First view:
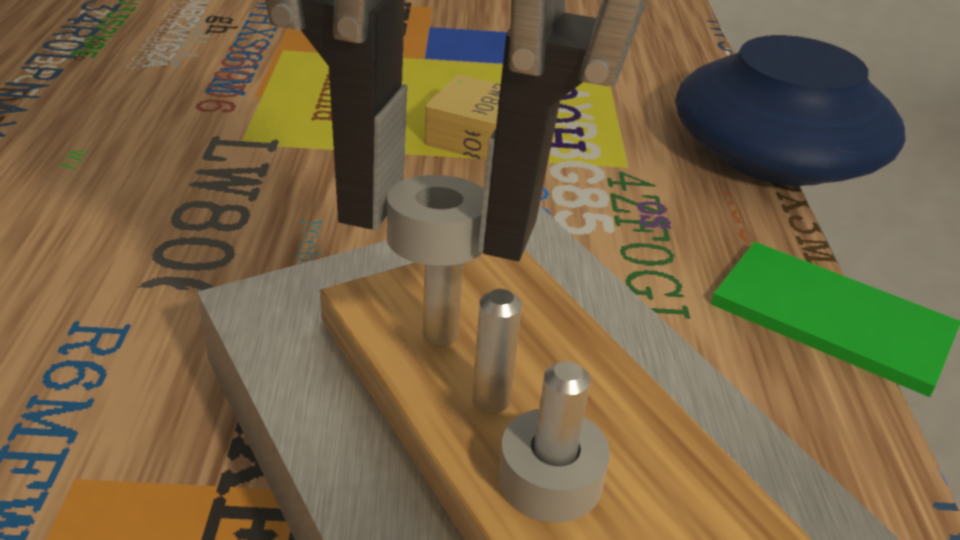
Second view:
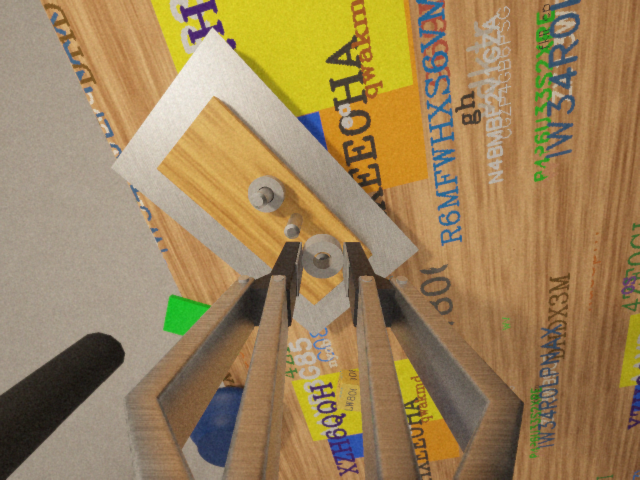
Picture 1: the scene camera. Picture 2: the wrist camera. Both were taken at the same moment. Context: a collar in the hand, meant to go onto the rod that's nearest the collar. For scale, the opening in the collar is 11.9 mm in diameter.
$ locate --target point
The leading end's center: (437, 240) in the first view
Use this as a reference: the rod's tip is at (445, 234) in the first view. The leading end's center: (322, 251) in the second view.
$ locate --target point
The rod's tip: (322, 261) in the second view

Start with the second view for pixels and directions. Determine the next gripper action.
Swing the collar's rear end 5° toward the camera, pivoting on its leading end. Shift the collar 8.7 mm away from the camera. Then guide it straight on.
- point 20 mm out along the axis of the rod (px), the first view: (448, 168)
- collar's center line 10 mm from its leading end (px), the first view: (439, 204)
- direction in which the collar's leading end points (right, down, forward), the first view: [-0.07, 0.85, 0.53]
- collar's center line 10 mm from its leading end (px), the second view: (322, 259)
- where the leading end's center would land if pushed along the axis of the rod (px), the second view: (322, 249)
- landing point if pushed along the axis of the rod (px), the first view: (436, 253)
